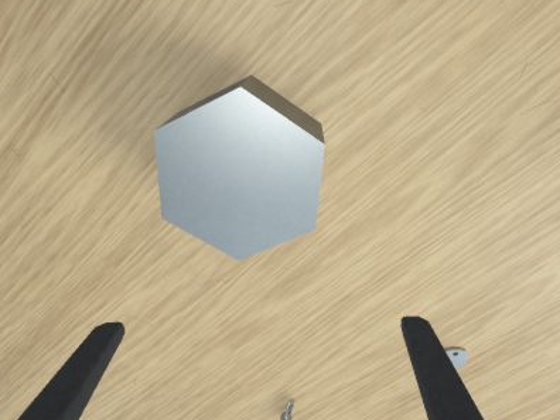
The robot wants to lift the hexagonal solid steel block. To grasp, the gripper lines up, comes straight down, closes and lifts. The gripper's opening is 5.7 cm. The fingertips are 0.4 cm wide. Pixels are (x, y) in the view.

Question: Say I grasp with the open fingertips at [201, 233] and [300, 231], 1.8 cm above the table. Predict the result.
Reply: It slips out as the fingers close.
